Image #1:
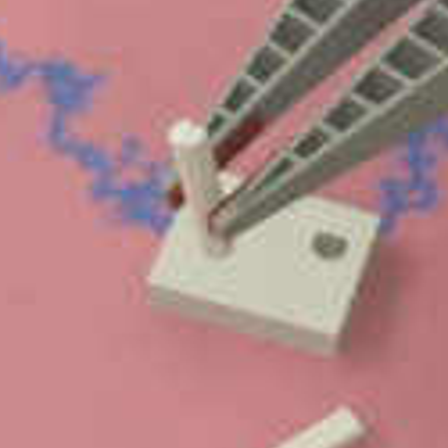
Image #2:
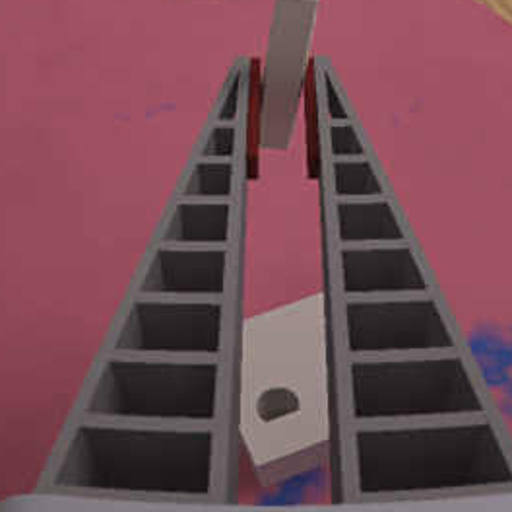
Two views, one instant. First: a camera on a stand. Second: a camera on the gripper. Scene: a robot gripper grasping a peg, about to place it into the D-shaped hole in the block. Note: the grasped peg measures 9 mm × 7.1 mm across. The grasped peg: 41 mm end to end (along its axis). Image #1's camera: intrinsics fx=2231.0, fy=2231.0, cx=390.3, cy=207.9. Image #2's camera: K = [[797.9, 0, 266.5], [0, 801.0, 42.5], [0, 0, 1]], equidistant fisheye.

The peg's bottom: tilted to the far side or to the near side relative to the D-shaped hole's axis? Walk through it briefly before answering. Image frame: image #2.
If it were straight, the peg would be seen about 50° from end-on
It's seen about 49° from end-on
Its top leans 50 - 49 = 1° to the near side, so its bottom points to the far side
So: far side
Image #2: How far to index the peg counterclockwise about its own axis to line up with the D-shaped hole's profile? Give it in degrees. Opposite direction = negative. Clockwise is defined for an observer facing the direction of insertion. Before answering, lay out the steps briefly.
Across its bottom, its midline runs from (252, 140) to (290, 144)
Matched to the D-shaped hole, that would run from (253, 145) to (288, 139)
So it's rolled about 22° clockwise
So: 22
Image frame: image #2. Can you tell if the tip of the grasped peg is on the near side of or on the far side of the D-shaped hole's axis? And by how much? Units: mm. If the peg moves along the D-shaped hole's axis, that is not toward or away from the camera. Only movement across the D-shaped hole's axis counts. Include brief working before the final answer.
Image #2: bottom at (271, 142), D-shaped hole at (277, 405)
Image #1: bottom at (218, 247), D-shaped hole at (330, 244)
Let g be the gap along the axis, d the offset away from image #2's camera, and s the offset to the right in image #2
s ≈ 6.1 mm
In image #2 it looks 59.5 mm out along the axis: 0.52 g + 0.86 d - 0.03 s = 59.5
In image #1 it looks -2.2 mm out along the axis: 0.56 g - 0.71 d + 0.44 s = -2.2
Solving: g = 44.9 mm, d = 42.3 mm
So: far side, 42.3 mm
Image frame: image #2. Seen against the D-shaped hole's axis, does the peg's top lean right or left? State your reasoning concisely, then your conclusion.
Bottom at (271, 142)
30 mm back along its center line: (290, 35)
If it were straight, that would be at (259, 33)
The difference has a component of 30.6 px right
At about 4.75 px/mm, that's 30.6 / 4.75 = 6.4 mm
Its top leans asin(6.4 / 30) = 12° that way, so its bottom points left
So: right
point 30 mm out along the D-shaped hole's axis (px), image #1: (333, 180)
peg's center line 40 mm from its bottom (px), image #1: (189, 134)
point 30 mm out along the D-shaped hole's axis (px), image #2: (266, 332)
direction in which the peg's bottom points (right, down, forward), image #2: [-0.13, 0.82, 0.55]
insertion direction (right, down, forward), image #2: [0.08, 0.83, 0.55]
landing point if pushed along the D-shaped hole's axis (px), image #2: (284, 269)
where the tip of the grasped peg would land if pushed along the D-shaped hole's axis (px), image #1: (221, 342)
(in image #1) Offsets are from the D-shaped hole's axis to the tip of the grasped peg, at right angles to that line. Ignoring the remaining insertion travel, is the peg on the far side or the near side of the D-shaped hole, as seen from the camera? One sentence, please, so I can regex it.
It is on the near side.
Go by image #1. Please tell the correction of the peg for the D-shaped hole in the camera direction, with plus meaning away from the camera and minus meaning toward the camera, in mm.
+31.6 mm
